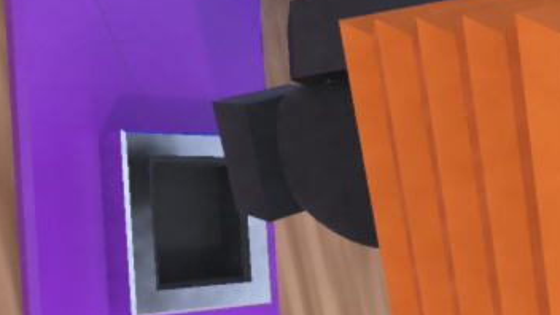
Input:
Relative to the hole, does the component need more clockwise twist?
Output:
Yes.

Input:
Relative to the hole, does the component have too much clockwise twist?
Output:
No.

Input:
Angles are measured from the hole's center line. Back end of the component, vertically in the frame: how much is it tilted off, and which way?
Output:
11°, down

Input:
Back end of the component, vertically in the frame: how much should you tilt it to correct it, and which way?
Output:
11°, up

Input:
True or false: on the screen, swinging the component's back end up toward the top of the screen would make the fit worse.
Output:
False

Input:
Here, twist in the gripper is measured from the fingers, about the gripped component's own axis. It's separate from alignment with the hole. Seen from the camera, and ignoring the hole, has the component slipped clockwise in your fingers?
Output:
No

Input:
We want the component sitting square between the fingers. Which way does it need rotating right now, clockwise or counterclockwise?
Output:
It needs rotating clockwise, by 15°.

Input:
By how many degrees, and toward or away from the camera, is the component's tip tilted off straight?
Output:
7 degrees, away from the camera.

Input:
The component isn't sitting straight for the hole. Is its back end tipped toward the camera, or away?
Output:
Toward

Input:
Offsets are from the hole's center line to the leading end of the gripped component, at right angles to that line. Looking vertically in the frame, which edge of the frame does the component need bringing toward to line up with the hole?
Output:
The bottom edge

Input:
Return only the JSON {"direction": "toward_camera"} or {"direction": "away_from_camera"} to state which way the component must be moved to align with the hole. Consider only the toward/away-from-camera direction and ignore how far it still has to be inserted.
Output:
{"direction": "toward_camera"}

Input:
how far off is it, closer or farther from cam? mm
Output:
farther, 2.7 mm
